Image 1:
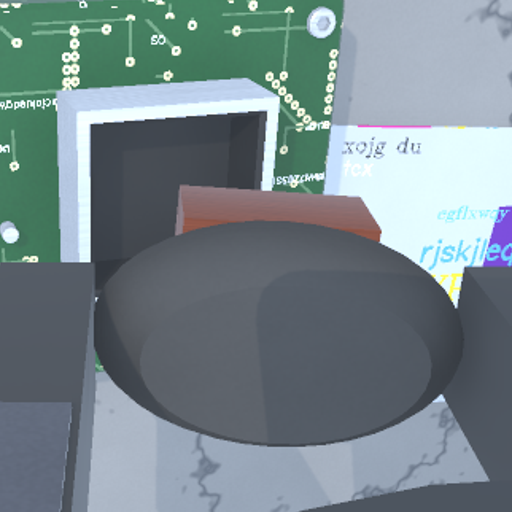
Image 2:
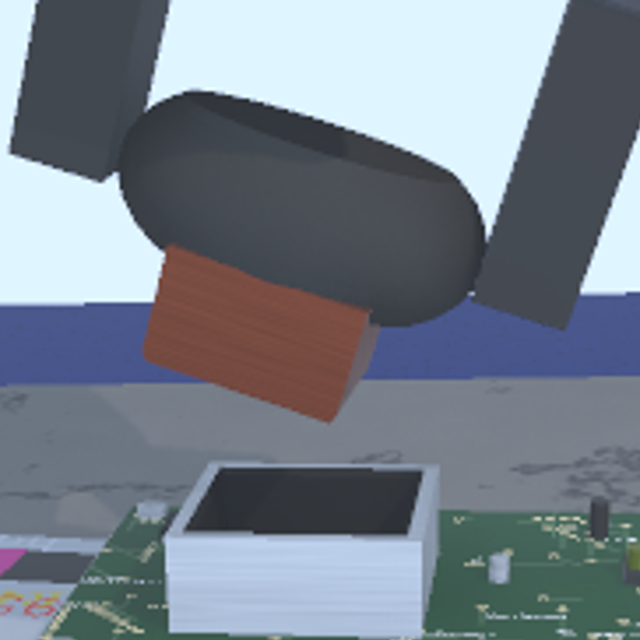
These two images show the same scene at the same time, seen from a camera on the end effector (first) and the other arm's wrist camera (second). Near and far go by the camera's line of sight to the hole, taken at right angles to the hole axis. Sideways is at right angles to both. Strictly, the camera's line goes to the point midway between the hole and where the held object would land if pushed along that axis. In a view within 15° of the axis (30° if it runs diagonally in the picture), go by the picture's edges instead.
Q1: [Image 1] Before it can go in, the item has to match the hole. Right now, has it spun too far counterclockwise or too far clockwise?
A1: clockwise
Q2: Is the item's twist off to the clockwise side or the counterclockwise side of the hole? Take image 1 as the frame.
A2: clockwise
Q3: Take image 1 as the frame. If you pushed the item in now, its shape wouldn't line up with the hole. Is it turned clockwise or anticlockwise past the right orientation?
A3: It's turned clockwise past it.
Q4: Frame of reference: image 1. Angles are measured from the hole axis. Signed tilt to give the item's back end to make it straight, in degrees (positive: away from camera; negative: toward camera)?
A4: +13°
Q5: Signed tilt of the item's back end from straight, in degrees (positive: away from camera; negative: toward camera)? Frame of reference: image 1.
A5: -13°
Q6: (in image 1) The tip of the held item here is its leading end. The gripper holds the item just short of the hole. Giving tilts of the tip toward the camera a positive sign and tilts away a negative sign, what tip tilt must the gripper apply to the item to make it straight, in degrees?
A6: +13°
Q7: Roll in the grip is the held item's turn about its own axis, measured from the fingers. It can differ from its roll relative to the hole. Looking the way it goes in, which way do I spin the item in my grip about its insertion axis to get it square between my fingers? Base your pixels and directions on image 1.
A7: Counterclockwise
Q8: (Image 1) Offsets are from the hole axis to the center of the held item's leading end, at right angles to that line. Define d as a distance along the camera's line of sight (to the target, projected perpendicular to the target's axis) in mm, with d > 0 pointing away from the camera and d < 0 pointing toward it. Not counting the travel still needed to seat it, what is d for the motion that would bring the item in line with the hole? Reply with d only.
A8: -10.0
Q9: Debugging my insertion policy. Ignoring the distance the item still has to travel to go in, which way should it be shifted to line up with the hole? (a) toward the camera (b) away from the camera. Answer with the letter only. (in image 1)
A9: a
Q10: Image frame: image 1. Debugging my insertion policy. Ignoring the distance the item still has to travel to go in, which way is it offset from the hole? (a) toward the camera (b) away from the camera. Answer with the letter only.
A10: b
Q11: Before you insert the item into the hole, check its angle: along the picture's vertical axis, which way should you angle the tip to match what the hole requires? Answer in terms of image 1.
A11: Down
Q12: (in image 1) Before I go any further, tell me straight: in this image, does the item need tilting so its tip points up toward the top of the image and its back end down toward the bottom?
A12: No
